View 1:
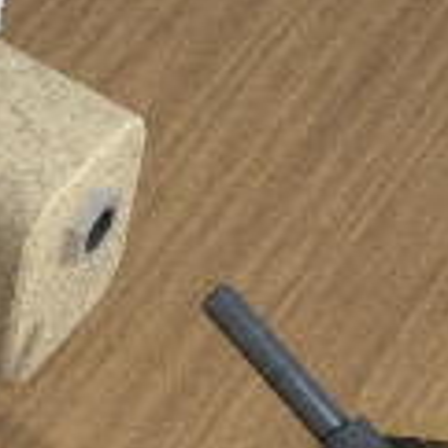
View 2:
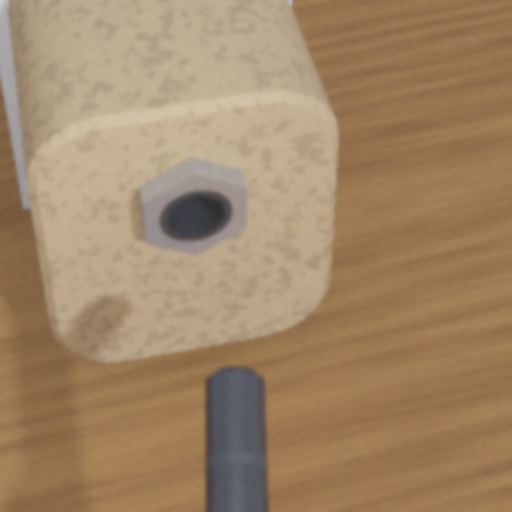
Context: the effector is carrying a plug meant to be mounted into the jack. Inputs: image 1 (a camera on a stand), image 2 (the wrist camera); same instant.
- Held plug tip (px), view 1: x=212, y=293
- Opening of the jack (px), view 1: x=99, y=229
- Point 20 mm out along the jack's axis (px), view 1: x=202, y=287
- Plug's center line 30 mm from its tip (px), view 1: x=338, y=435
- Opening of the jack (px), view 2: x=196, y=216
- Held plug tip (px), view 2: x=234, y=372
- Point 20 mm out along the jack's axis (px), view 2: x=231, y=356
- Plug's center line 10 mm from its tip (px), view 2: x=236, y=471
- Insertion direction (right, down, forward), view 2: [-0.19, -0.60, 0.77]
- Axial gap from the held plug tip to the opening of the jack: 21.9 mm
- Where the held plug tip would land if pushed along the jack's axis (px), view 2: x=196, y=216
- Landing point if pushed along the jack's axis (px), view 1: x=99, y=229
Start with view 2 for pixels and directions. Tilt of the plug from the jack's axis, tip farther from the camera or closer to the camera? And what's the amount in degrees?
Closer, 15.2 degrees
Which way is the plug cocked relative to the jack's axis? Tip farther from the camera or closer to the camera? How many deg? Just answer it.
Closer, 15.2 degrees
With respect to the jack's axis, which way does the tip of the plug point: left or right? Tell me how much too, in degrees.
Right, 13.0 degrees
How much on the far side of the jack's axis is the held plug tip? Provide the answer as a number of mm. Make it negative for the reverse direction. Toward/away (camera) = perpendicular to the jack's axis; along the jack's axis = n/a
0.0
